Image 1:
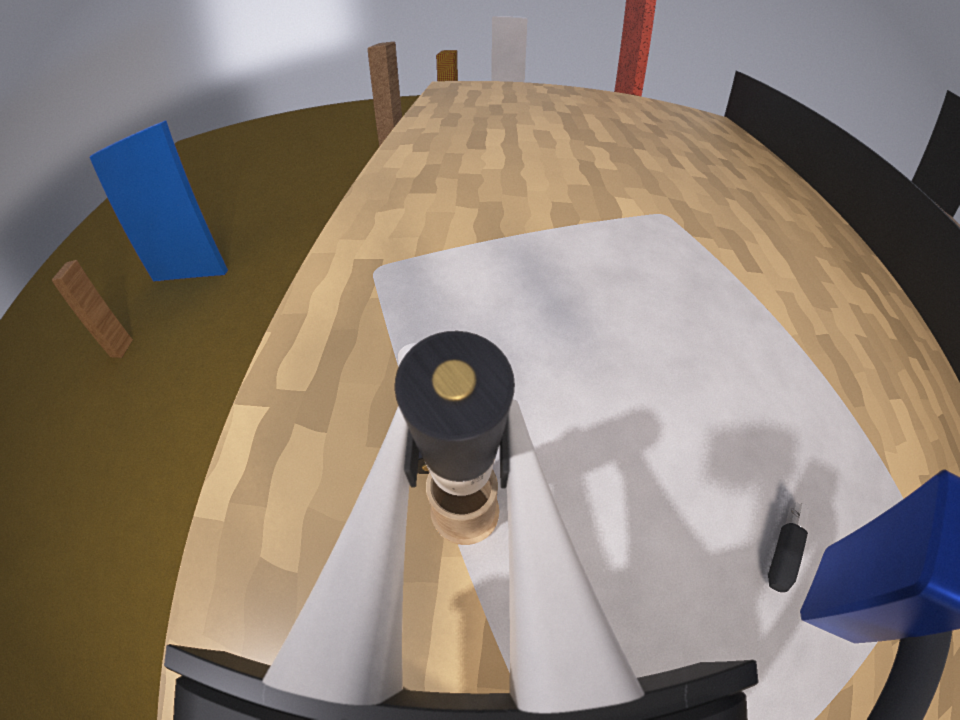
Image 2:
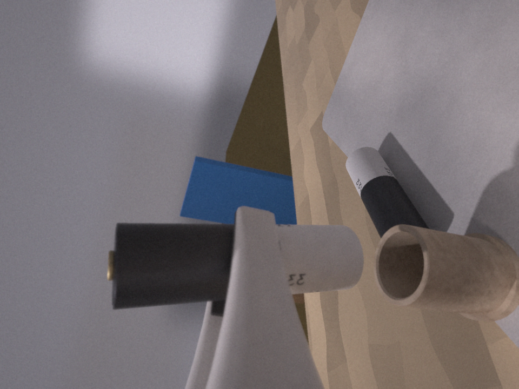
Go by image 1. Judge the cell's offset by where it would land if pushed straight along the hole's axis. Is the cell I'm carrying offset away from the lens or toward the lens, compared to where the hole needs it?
It's offset toward the lens.
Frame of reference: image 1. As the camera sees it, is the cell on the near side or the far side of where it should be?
the near side
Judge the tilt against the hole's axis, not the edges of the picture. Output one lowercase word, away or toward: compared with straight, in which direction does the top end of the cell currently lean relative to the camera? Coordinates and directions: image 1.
toward
